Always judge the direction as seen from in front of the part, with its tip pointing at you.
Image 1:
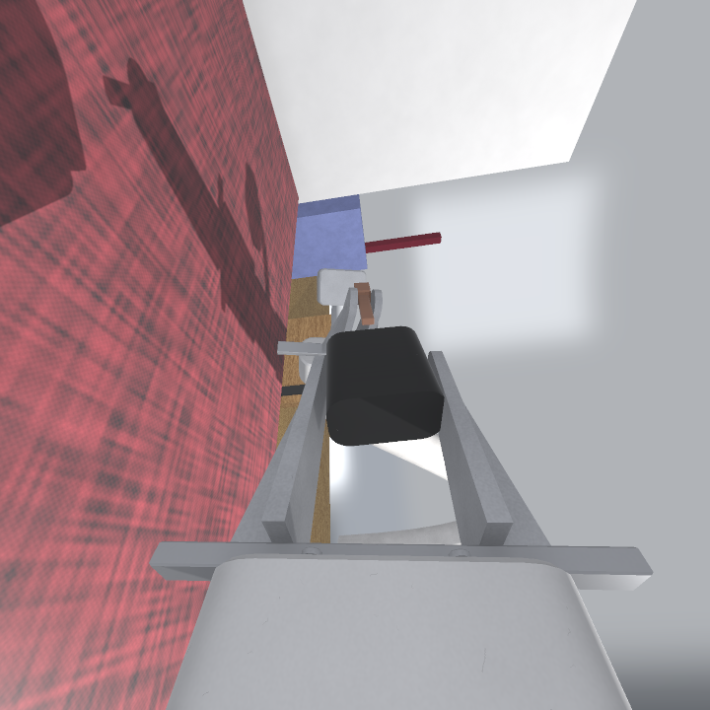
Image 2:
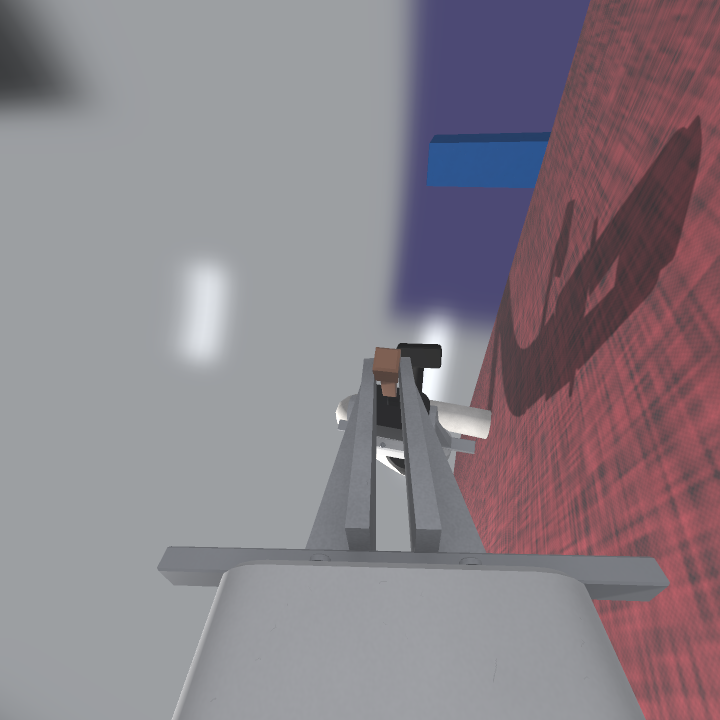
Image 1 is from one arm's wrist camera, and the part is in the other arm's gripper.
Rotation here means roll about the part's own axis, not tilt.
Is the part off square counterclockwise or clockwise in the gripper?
Counterclockwise
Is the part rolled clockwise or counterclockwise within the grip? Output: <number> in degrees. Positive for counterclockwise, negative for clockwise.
+9
